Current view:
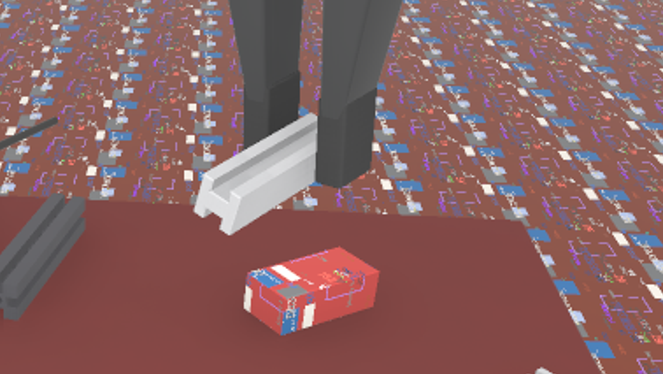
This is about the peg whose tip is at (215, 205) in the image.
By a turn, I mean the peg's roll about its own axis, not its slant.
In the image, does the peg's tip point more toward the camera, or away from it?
toward
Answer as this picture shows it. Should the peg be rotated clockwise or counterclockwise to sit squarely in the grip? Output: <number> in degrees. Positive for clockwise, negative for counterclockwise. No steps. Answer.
-18
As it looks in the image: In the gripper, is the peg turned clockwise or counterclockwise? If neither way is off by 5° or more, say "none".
clockwise
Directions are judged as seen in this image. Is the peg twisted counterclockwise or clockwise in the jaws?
clockwise
